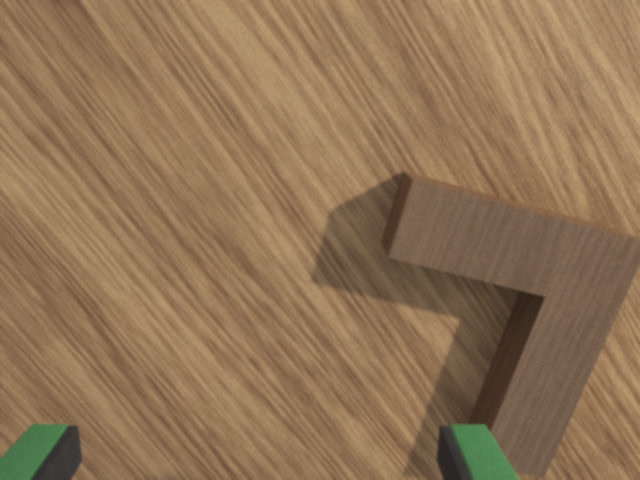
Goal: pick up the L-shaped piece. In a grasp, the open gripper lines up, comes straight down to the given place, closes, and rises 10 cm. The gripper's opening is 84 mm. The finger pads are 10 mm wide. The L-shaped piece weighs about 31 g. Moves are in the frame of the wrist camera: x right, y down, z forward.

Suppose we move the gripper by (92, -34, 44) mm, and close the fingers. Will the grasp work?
Yes
